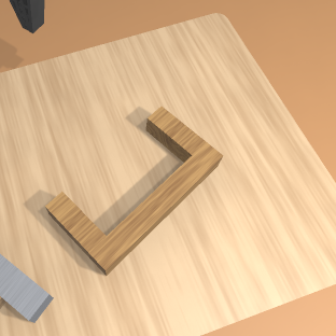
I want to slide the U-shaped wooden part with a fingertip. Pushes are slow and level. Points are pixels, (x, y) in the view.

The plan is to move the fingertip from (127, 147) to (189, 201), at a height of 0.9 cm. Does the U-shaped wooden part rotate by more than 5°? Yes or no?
Yes
